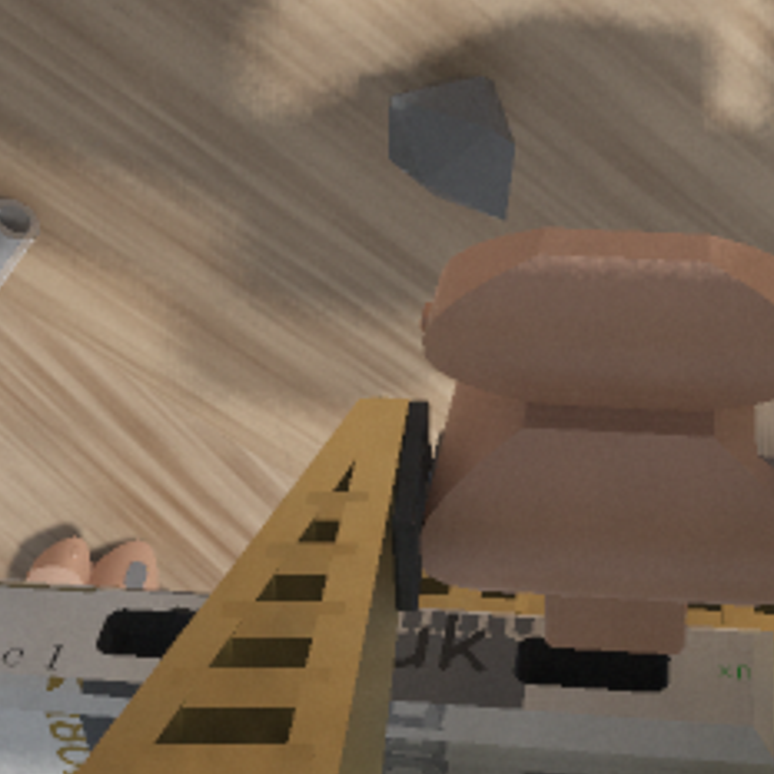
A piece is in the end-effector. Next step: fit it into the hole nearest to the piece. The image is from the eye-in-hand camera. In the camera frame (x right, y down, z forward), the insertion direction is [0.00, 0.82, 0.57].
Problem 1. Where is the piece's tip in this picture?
(615, 636)

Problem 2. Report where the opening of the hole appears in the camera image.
(592, 664)

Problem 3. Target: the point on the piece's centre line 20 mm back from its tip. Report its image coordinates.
(619, 462)

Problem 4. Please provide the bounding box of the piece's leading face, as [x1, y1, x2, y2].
[547, 618, 681, 655]

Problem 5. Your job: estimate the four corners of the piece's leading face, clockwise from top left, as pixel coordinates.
(550, 618), (681, 626), (681, 655), (547, 646)

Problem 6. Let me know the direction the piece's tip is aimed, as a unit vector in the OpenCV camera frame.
[-0.01, 0.88, 0.48]

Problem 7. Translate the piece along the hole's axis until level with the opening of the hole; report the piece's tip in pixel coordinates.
(613, 675)

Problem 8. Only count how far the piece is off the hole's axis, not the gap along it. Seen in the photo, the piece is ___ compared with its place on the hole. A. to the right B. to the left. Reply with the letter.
A

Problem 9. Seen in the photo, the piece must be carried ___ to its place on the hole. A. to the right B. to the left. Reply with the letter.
B

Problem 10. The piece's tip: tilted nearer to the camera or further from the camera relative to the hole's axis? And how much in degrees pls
6 degrees nearer

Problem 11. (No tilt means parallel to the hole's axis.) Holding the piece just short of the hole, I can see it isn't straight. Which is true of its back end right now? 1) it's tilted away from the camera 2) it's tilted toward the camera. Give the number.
1

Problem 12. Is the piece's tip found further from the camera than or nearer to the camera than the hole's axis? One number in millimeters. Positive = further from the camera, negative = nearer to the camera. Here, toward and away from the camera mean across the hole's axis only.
-1

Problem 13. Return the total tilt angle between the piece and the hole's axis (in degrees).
6
